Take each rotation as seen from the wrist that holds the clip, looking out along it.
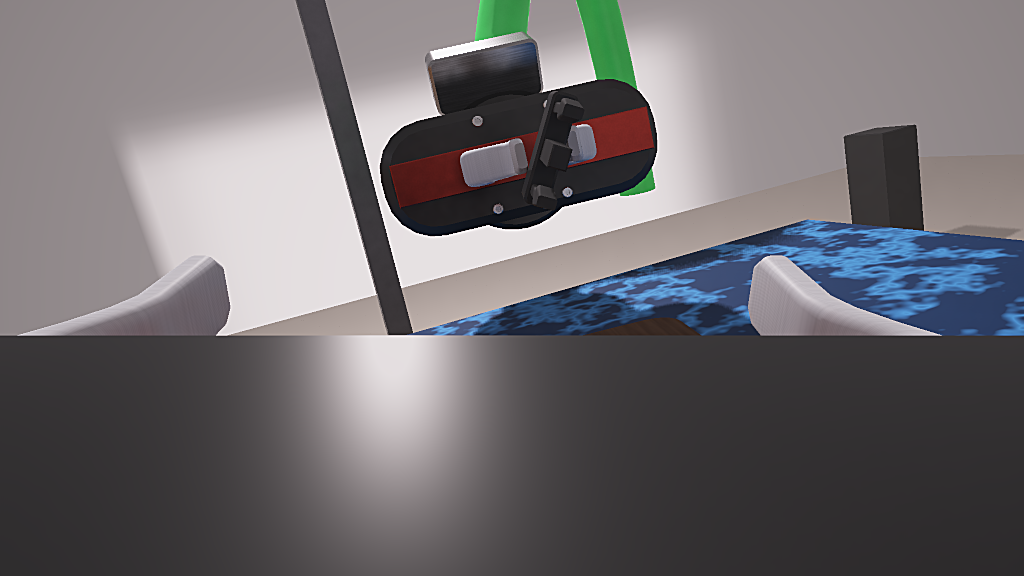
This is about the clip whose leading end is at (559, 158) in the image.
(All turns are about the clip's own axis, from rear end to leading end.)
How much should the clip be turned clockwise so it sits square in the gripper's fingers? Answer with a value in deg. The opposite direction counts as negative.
28

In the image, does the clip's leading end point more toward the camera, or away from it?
toward

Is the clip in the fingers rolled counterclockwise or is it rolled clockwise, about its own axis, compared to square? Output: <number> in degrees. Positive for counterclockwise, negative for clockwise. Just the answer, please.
28
